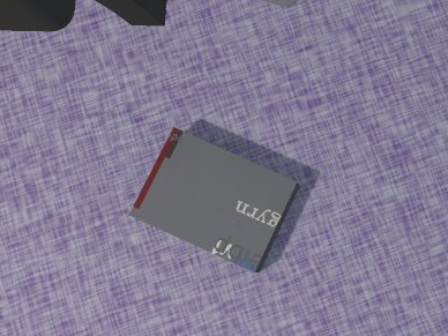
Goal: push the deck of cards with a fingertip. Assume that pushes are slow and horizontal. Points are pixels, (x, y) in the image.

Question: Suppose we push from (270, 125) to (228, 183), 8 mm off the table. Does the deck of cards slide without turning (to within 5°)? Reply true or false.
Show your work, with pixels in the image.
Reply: In the image, it goes mostly down.
The center of mass is at (216, 200).
The push's line passes through the center of mass.
Pushing down, through the center of mass, slides it with almost no turn.
Answer: true
